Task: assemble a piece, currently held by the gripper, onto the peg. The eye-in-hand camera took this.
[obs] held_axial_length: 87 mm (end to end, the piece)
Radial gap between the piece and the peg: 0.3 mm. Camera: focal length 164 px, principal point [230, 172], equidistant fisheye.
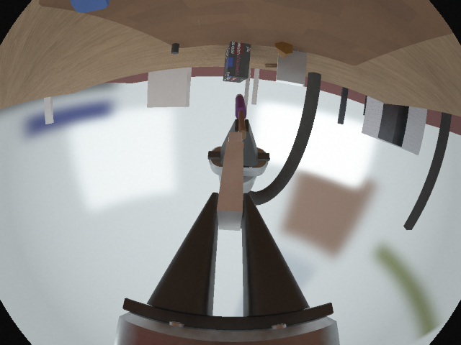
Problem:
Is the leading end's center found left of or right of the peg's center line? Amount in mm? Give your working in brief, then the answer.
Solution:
Leading end at [235, 138], peg at [242, 134]
Gap along the axis ≈ 1.1 mm
Pushed straight on, it lands at [235, 138]
Its miss has a component of 7.1 px left
Scale that way ≈ 1.05 px/mm
Offset = 7.1 / 1.05 = 6.8 mm
Final answer: Left, 6.8 mm

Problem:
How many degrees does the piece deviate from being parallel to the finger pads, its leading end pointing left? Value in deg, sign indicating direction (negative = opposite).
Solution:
-3

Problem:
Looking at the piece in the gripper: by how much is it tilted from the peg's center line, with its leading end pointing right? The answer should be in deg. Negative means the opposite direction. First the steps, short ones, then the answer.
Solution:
Leading end at [235, 138]
50 mm back along its center line: [232, 176]
If it were straight, that would be at [235, 171]
The difference has a component of 3.0 px left
At about 1.4 px/mm, that's 3.0 / 1.4 = 2.1 mm
Its rear end leans asin(2.1 / 50) = 2° that way, so its leading end points right
Final answer: 2

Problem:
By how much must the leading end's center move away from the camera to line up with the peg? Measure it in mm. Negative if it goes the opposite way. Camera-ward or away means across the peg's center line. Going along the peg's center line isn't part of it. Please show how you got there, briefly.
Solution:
Leading end at [235, 138], peg at [242, 134]
Gap along the axis ≈ 1.1 mm
Pushed straight on, it lands at [235, 138]
Its miss has a component of 3.2 px farther from the camera
Scale that way ≈ 0.93 px/mm
Offset = 3.2 / 0.93 = 3.4 mm
Final answer: -3.4

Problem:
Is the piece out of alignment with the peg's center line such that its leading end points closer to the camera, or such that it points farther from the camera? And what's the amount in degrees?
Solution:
Closer, 5°

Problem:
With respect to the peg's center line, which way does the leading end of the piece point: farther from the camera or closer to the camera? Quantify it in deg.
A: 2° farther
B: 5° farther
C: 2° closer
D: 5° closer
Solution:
D

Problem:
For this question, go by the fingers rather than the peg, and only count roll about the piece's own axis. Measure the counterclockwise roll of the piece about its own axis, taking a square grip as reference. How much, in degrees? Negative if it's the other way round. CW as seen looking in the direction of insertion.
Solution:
0

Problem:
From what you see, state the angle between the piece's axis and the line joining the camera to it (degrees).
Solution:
33°

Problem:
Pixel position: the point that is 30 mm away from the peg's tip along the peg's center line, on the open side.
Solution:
[244, 151]
